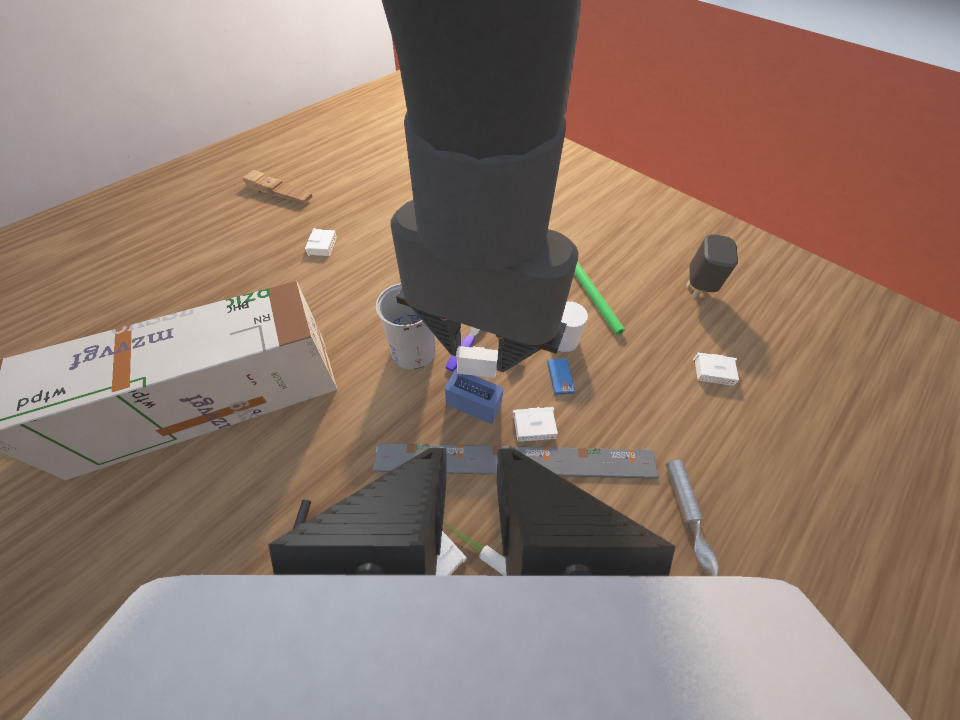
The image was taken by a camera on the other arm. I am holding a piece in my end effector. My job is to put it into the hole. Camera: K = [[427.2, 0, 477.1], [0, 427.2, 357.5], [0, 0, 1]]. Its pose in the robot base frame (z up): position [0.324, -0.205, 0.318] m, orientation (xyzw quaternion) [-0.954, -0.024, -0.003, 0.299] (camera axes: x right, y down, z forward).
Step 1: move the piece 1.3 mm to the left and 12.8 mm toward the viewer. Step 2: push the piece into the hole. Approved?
Not yet. Swing the piece's upper end 2° to the left, pivoting on its lower end. Turn it 20° clockwise, as seen from its upper end. Then make that move, and guide it straight in.
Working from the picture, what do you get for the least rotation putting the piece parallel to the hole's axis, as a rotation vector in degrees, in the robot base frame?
[1, -2, 0]
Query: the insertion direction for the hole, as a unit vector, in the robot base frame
[0.00, 0.00, -1.00]
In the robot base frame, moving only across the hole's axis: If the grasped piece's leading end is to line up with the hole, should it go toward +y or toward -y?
-y
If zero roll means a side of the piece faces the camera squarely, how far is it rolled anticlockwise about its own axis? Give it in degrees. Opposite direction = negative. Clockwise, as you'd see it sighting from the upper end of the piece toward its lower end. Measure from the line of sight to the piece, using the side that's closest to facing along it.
-1
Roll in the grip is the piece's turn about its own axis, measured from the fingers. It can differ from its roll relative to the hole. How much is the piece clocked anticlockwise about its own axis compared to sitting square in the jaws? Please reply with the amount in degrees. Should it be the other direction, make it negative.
17
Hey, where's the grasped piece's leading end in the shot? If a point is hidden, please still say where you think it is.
(476, 370)
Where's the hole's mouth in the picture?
(474, 388)
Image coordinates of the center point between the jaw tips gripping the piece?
(478, 359)
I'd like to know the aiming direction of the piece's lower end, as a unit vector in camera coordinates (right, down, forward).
[-0.06, 0.58, 0.81]
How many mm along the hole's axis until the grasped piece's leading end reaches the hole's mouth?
2.1 mm
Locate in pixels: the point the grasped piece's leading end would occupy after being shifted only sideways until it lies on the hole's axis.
(474, 386)
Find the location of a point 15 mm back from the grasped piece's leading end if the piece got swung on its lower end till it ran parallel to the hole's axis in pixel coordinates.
(476, 358)
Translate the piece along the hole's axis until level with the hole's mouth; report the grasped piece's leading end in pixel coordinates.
(476, 372)
